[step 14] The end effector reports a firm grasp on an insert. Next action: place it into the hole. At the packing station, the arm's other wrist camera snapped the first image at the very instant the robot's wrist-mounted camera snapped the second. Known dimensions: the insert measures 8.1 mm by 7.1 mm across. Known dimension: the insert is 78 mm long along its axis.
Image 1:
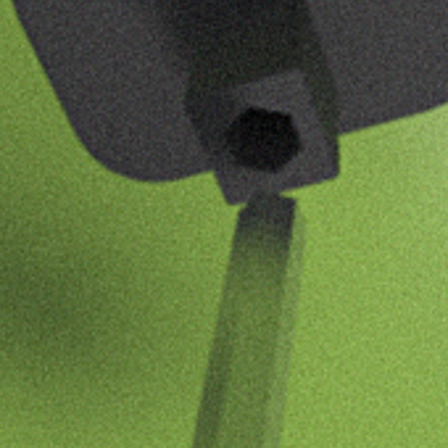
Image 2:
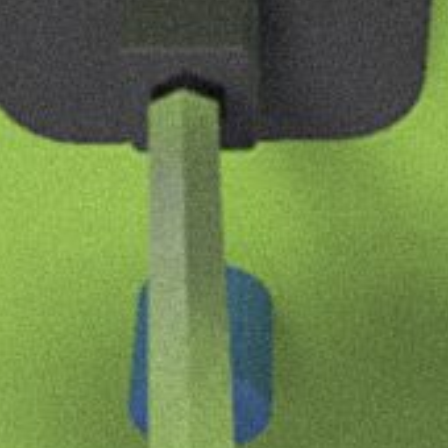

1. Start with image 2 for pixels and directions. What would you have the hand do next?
Tilt the insert's tail end 4° left, pivoting on its leading end. Shift the insert 5.6 mm away from the camera. Then slide it straight in.
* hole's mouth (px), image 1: [262, 140]
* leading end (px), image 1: [273, 218]
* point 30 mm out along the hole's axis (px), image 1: [251, 300]
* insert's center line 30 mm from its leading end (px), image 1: [243, 402]
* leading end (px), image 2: [184, 118]
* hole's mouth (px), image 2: [189, 104]
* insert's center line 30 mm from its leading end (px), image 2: [190, 351]
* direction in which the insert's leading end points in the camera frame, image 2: [-0.07, -0.79, 0.61]
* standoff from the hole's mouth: 8.1 mm
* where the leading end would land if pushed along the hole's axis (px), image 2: [187, 66]
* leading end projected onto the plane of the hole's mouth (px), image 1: [275, 179]
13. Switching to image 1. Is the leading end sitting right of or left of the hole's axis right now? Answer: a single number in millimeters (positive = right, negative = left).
1.8
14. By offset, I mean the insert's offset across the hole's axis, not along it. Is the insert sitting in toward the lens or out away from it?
out
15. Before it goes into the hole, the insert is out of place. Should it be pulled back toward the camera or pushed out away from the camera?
Pulled back
